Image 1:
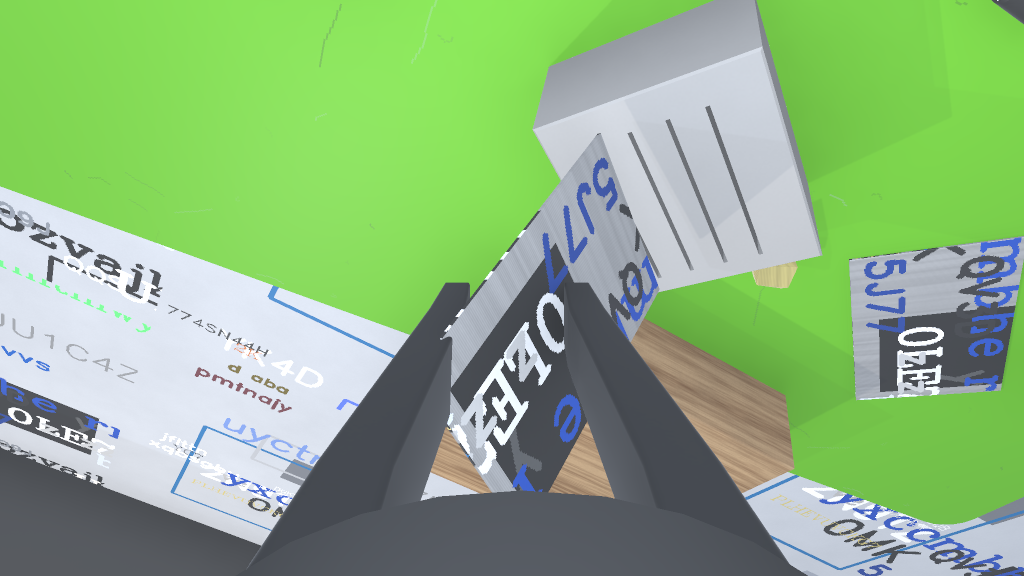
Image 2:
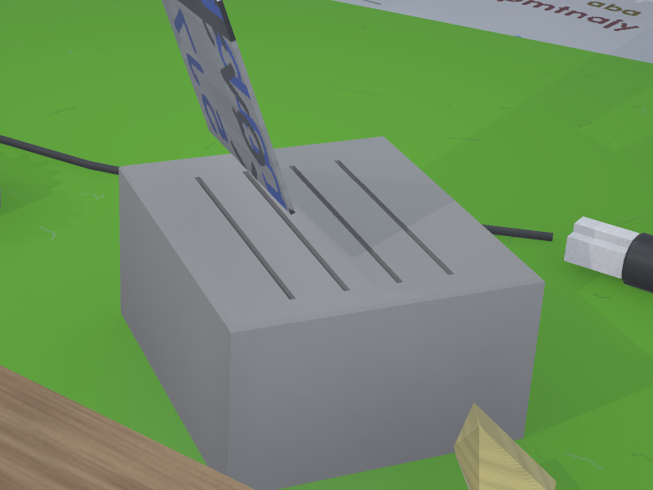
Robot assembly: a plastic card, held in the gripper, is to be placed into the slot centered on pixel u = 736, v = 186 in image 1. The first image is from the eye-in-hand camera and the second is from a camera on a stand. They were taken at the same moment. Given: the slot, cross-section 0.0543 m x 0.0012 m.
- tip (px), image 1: (631, 216)
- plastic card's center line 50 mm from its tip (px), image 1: (550, 342)
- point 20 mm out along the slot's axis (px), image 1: (740, 233)
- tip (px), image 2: (248, 169)
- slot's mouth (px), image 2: (389, 213)
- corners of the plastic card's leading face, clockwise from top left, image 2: (211, 133), (215, 132), (293, 211), (288, 213)
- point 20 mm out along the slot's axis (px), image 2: (397, 120)
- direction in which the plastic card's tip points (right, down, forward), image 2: [0.29, 0.85, 0.45]
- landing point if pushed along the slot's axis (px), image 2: (247, 215)
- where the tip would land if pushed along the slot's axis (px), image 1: (632, 194)
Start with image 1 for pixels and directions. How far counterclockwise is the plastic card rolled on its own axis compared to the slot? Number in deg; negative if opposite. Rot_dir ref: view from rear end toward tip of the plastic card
-2
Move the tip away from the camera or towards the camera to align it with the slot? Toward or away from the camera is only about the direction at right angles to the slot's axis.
towards
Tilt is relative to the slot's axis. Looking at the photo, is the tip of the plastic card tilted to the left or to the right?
To the right.
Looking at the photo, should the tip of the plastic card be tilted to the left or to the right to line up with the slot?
To the left.
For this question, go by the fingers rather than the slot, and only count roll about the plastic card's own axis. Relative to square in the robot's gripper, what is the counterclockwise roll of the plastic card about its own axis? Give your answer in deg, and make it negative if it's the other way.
27
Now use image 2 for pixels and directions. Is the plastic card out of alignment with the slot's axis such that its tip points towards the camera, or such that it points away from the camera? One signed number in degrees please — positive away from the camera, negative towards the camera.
1
